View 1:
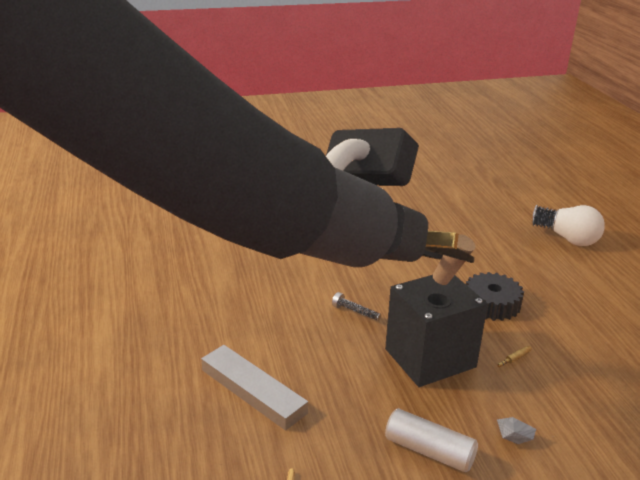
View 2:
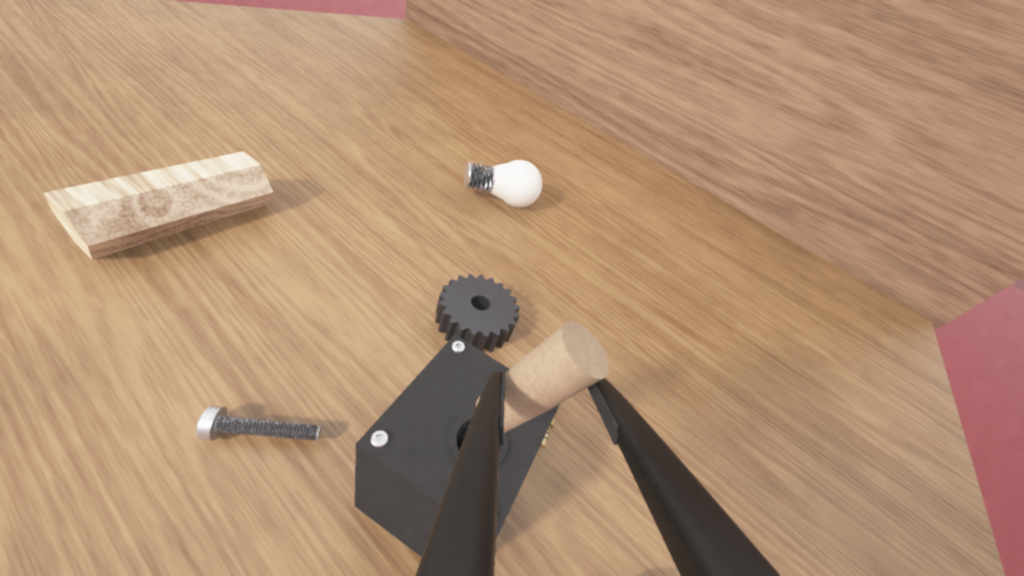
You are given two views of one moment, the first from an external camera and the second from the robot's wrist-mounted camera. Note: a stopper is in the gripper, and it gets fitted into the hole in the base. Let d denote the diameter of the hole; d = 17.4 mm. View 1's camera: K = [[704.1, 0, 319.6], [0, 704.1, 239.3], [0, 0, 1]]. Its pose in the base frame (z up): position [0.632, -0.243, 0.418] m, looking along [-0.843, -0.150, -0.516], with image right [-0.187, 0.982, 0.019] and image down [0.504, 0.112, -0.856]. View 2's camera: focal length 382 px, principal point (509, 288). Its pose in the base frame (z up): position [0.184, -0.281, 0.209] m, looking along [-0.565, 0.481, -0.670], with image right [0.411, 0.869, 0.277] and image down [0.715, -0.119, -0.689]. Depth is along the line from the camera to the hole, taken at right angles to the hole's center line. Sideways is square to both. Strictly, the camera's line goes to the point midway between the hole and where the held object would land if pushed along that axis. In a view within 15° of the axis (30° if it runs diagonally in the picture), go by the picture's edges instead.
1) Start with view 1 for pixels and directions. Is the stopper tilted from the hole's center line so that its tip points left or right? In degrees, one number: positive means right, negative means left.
-21
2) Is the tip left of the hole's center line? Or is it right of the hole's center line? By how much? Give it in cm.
0.00 cm
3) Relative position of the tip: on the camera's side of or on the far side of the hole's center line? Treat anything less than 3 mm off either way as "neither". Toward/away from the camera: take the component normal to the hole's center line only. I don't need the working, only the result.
neither
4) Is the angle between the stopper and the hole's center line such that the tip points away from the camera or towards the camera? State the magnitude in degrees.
away, 8 deg
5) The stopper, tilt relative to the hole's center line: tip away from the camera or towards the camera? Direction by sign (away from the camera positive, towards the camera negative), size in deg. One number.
8
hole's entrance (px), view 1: (437, 299)
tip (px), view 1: (440, 278)
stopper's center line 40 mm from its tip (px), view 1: (463, 245)
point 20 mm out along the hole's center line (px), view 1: (440, 279)
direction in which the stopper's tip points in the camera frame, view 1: [-0.33, 0.69, 0.64]
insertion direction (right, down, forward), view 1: [-0.02, 0.86, 0.52]
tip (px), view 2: (493, 413)
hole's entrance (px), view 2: (479, 440)
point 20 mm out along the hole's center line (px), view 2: (492, 415)
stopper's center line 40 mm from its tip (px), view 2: (578, 354)
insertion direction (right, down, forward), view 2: [-0.28, 0.69, 0.67]
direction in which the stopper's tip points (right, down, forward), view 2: [-0.61, 0.59, 0.53]
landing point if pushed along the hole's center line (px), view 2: (479, 439)
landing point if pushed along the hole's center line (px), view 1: (437, 299)
